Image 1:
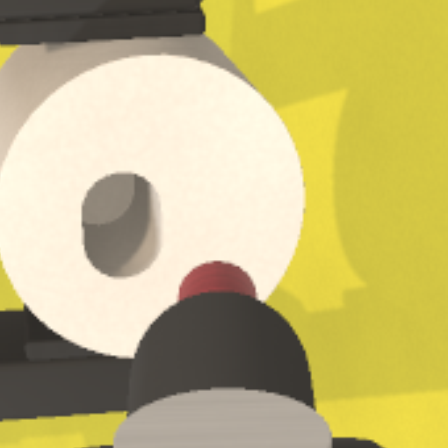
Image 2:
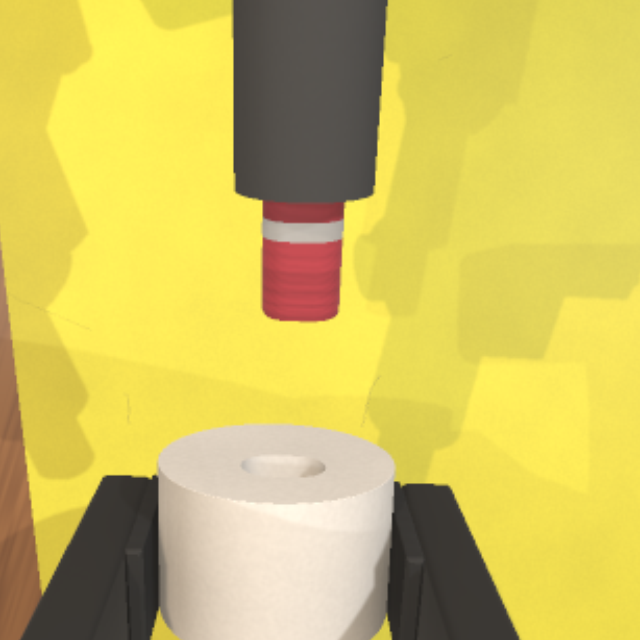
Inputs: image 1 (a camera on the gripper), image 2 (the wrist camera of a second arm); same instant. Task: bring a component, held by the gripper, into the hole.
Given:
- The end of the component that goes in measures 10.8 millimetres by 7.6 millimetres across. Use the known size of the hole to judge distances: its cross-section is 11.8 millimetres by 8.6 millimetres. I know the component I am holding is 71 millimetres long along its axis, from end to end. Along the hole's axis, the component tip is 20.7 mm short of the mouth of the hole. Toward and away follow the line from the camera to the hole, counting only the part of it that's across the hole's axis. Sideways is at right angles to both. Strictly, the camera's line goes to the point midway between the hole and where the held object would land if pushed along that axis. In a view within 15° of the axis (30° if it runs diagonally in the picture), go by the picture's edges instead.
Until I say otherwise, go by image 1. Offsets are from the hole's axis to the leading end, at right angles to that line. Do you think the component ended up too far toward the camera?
No
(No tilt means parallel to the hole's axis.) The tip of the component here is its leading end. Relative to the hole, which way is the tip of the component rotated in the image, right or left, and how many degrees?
Right, 11 degrees
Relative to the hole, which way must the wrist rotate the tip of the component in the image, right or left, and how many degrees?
Left, 11 degrees
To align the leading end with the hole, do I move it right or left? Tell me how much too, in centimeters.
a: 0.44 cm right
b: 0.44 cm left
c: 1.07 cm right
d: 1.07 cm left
b
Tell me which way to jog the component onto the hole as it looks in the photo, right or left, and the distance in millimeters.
Left, 4.4 millimeters
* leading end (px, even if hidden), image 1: (217, 311)
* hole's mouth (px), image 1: (122, 226)
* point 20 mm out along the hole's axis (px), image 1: (158, 297)
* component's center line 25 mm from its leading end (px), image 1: (221, 430)
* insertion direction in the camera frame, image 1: [-0.22, -0.50, 0.84]
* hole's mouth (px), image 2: (283, 466)
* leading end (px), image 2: (300, 312)
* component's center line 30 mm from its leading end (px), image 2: (307, 83)
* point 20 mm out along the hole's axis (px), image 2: (286, 323)
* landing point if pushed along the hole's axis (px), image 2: (296, 452)
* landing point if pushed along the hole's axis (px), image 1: (175, 237)
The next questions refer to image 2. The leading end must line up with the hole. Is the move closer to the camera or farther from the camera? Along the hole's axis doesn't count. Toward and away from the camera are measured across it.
closer
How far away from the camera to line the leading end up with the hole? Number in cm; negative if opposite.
-0.57
